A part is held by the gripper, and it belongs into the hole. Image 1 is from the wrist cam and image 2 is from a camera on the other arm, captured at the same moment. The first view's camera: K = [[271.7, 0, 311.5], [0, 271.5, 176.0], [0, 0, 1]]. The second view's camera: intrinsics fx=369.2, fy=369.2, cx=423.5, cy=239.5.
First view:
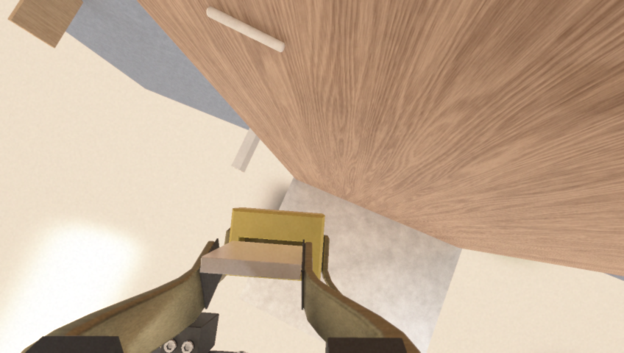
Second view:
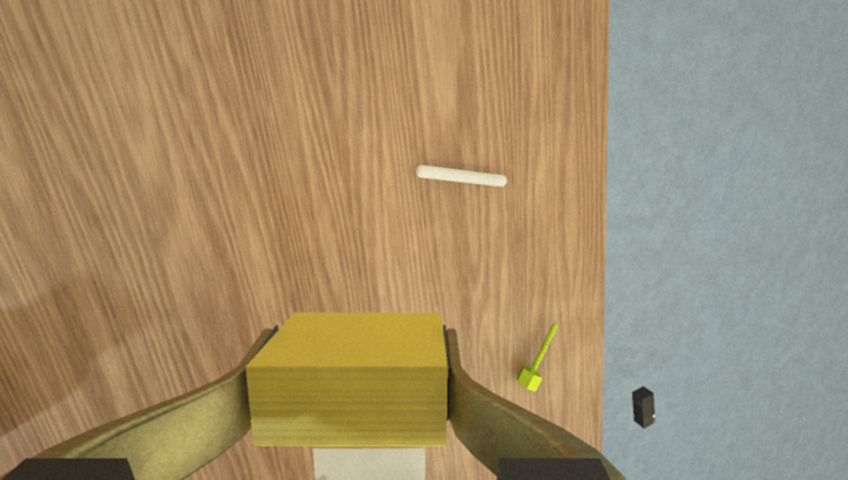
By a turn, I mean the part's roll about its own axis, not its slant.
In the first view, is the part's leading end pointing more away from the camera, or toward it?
Away
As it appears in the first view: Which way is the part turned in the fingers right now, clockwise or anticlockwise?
Clockwise
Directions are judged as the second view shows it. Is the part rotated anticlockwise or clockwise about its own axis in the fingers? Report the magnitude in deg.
Anticlockwise, 4°
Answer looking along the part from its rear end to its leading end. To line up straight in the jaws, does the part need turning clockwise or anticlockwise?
Anticlockwise
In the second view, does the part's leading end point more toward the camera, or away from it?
Toward
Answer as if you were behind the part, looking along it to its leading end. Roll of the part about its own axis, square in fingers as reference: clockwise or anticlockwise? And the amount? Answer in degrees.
Clockwise, 4°
